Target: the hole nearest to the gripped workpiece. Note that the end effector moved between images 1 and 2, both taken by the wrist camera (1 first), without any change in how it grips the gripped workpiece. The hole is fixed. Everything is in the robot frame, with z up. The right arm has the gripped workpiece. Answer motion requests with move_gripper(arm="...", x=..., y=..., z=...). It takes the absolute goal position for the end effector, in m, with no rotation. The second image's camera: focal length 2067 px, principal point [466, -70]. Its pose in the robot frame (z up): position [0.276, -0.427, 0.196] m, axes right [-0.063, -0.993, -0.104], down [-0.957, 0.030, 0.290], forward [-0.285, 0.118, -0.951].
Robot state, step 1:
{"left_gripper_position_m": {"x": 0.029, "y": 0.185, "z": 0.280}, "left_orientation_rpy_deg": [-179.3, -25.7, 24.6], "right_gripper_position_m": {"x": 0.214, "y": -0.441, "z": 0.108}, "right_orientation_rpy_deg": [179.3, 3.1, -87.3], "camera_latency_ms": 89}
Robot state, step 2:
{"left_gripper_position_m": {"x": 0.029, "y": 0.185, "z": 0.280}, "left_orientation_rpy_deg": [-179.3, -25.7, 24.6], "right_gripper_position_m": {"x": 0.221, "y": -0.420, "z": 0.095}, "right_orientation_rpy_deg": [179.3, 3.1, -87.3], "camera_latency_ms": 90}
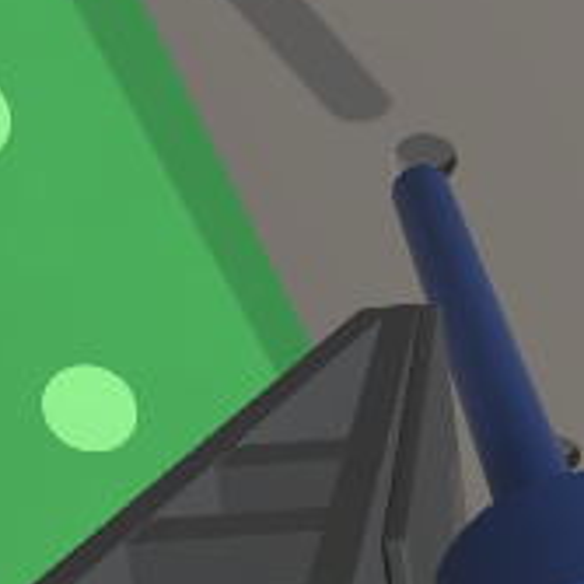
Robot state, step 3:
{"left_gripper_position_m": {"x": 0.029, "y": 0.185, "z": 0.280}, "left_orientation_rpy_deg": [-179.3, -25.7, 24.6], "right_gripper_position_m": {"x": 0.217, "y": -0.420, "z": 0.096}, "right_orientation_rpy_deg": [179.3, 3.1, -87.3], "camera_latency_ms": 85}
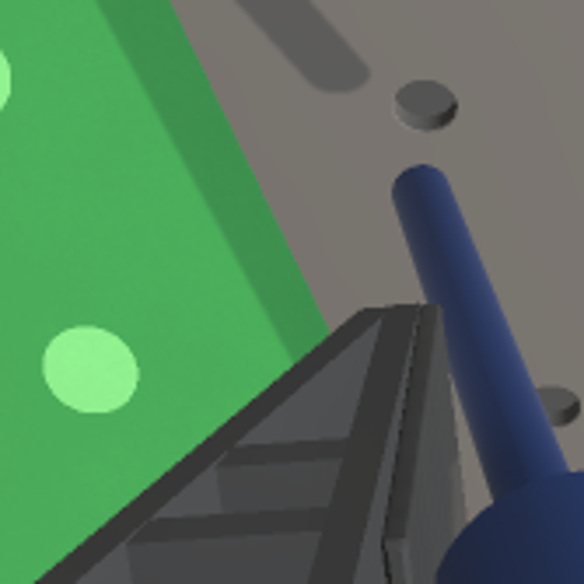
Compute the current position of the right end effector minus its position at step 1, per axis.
{"x": 0.003, "y": 0.021, "z": -0.012}
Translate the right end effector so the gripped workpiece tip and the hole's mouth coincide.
move_gripper(arm="right", x=0.220, y=-0.419, z=0.087)
